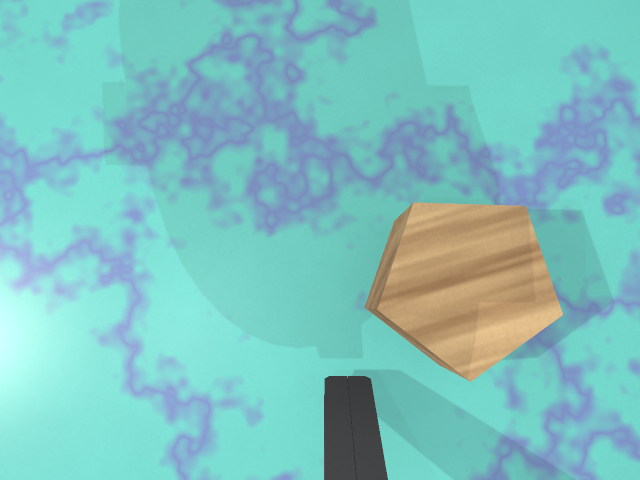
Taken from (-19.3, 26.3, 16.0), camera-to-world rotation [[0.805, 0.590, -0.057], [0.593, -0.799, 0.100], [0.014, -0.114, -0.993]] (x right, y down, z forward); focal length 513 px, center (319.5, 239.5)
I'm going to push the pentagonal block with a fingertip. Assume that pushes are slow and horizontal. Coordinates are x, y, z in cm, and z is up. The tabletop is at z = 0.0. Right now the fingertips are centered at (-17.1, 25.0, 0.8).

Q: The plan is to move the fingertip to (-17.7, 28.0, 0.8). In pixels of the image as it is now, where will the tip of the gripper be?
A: (390, 285)

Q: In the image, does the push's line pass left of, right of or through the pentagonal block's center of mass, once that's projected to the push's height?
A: Left of it

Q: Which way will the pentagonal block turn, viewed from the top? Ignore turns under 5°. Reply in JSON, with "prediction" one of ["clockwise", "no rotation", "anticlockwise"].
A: {"prediction": "clockwise"}

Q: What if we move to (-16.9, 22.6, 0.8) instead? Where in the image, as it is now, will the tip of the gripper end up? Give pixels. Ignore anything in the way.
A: (303, 457)
